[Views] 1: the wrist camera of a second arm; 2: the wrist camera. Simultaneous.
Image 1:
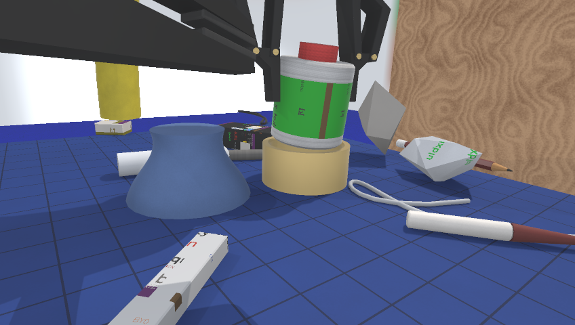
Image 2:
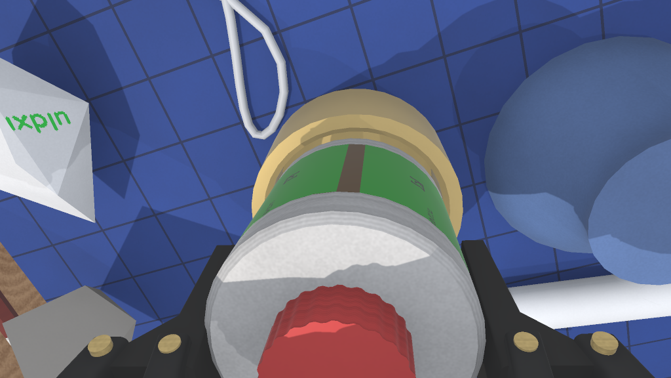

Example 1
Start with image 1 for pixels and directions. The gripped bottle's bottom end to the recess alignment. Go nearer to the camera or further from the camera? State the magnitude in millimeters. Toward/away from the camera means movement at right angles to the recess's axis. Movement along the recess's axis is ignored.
Nearer, 0.4 mm
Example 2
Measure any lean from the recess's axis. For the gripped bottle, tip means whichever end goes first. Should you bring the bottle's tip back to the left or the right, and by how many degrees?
The right, 5°
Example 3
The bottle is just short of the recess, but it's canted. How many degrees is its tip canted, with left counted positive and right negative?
+5°
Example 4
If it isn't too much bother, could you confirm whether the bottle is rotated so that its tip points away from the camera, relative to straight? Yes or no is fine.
Yes
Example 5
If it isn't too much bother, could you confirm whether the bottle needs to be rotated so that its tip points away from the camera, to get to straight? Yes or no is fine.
No
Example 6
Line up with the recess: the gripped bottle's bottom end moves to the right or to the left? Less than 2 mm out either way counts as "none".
none
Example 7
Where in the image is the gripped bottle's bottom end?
(306, 138)
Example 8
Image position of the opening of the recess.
(306, 142)
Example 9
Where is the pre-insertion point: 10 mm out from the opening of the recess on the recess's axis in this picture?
(306, 131)
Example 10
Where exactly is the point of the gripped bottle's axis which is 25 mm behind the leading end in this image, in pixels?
(310, 110)
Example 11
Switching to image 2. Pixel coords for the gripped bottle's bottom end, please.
(355, 222)
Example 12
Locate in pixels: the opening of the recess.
(356, 216)
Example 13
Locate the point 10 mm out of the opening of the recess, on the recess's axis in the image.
(355, 230)
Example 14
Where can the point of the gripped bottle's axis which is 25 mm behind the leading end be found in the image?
(351, 256)
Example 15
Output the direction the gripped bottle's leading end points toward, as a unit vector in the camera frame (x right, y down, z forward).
[0.09, -0.33, 0.94]
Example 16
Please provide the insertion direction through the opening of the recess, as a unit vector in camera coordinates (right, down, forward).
[0.05, -0.44, 0.90]
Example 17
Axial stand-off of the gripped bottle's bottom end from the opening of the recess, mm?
3.6 mm
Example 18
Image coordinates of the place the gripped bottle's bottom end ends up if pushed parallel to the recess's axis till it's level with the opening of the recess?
(355, 217)
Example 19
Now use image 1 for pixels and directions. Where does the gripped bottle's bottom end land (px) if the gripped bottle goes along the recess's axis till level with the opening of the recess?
(305, 142)
